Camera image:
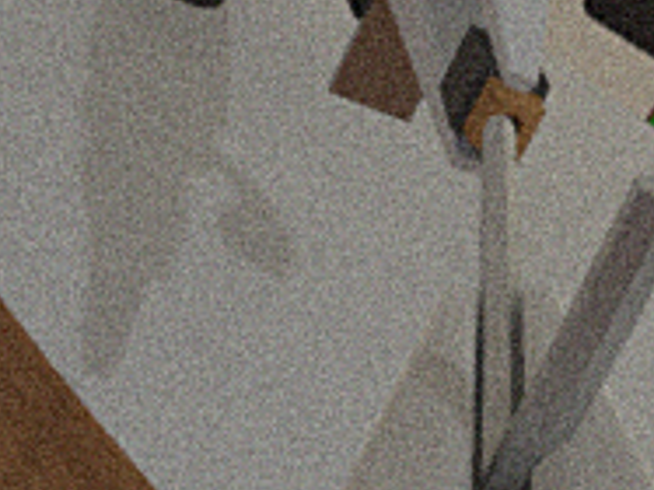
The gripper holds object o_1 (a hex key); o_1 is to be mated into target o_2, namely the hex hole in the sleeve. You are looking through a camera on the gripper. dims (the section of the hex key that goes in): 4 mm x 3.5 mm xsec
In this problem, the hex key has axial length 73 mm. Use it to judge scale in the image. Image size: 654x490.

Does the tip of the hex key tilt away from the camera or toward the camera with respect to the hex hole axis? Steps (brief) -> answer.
Tip at (498, 128)
50 mm back along its center line: (499, 340)
If it were straight, that would be at (585, 376)
The difference has a component of 56.6 px toward the camera
At about 9.07 px/mm, that's 56.6 / 9.07 = 6.2 mm
Its rear end leans asin(6.2 / 50) = 7° that way, so its tip points away from the camera
Final answer: Away
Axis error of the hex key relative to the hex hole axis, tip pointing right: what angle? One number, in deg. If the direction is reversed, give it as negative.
7
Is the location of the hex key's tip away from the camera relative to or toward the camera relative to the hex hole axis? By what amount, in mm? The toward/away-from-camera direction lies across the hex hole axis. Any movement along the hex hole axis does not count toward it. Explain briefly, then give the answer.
Tip at (498, 128), hex hole at (507, 128)
Gap along the axis ≈ 10.2 mm
Pushed straight in, it lands at (487, 96)
Its miss has a component of 37.3 px toward the camera
Scale that way ≈ 6.56 px/mm
Offset = 37.3 / 6.56 = 5.7 mm
Final answer: 5.7 mm toward
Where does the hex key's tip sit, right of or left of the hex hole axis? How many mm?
1.1 mm left
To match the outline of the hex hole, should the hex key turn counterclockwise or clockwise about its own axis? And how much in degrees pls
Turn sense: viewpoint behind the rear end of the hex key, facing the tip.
Unclear from this view: probably between 8° clockwise and 24° counterclockwise. A closer look or another angle would help.
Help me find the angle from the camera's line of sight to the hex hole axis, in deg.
27
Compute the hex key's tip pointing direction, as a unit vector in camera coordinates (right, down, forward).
[-0.02, -0.35, 0.94]
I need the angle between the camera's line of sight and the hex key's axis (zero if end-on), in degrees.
21
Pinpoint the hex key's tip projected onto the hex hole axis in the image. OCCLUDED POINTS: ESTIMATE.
(520, 162)
